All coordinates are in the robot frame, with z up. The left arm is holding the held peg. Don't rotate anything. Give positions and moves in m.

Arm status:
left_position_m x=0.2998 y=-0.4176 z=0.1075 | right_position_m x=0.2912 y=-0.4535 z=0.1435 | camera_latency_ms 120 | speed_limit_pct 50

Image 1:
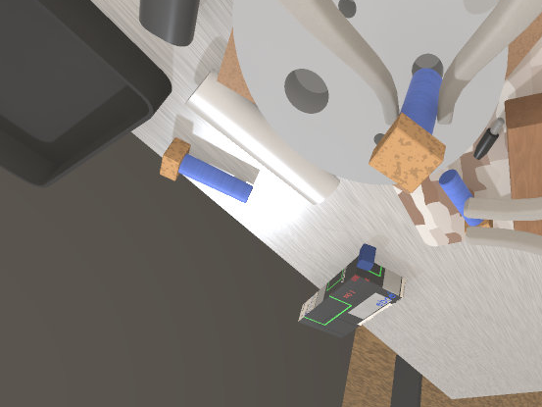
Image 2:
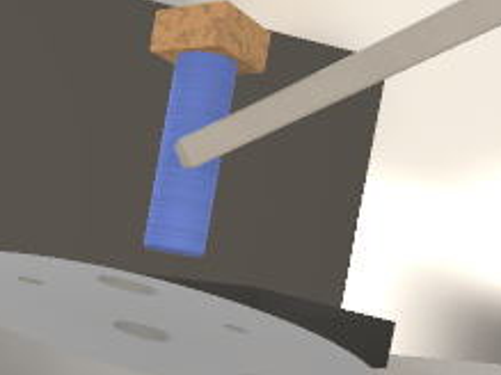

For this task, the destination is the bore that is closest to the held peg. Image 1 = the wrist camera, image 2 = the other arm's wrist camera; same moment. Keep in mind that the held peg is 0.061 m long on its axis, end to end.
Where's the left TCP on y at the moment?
-0.4176
